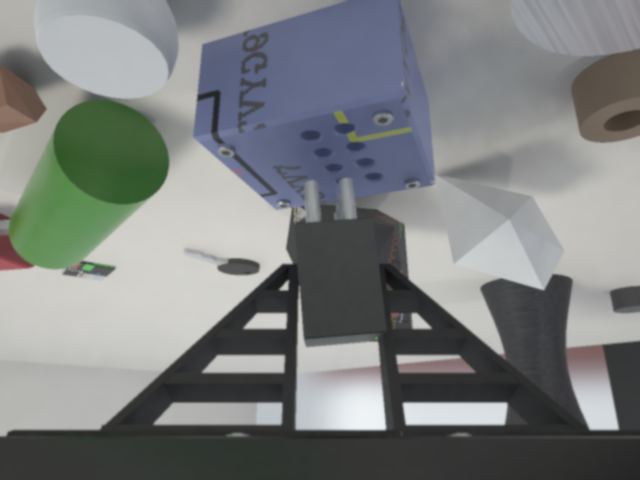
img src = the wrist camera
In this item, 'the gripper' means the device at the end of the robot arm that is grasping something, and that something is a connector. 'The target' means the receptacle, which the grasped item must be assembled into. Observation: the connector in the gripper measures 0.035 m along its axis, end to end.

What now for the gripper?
Swing the connector's tail end 5 degrees left and 5 degrees towards the camera, pivoting on its leading end. Turn it 21 degrees counterclockwise, as seen from its tail end. Move the connector 4 mm right and 8 mm towards the camera. Then guide it straight in.
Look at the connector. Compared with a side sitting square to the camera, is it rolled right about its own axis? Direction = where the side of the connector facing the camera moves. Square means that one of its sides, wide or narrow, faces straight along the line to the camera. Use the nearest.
yes
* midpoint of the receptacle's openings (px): (344, 158)
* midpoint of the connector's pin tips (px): (326, 199)
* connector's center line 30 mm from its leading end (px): (338, 318)
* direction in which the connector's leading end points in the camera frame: [-0.09, -0.96, 0.25]
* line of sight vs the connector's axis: 70 degrees
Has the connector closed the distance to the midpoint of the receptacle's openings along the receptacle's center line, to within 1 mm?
no
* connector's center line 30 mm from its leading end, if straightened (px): (327, 317)
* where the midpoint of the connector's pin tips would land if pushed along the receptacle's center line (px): (326, 175)
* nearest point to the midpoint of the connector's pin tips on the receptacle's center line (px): (344, 184)
